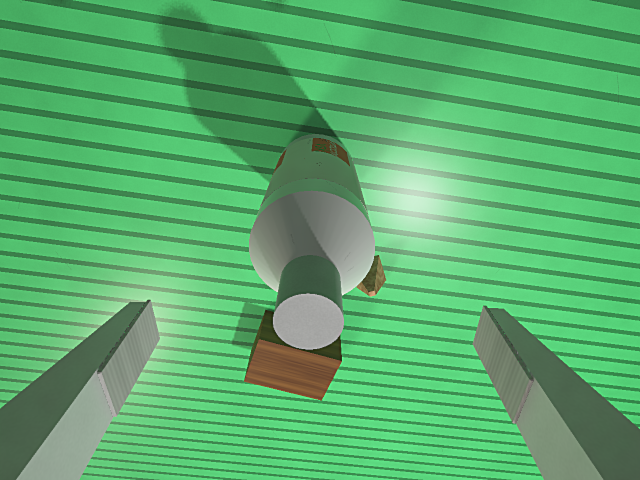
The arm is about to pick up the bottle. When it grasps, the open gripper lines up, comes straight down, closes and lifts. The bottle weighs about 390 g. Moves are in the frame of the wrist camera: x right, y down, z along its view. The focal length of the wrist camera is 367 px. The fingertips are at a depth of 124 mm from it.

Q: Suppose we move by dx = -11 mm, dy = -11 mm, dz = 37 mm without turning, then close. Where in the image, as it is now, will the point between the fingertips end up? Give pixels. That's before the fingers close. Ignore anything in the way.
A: (292, 278)

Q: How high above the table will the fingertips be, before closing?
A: 172 mm

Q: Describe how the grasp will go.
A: It's held firmly, and lifts cleanly.

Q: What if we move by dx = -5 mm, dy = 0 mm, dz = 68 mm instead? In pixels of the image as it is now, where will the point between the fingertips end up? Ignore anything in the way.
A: (308, 293)

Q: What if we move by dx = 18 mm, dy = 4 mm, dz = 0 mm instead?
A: (370, 335)

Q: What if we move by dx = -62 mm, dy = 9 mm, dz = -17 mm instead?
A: (106, 365)
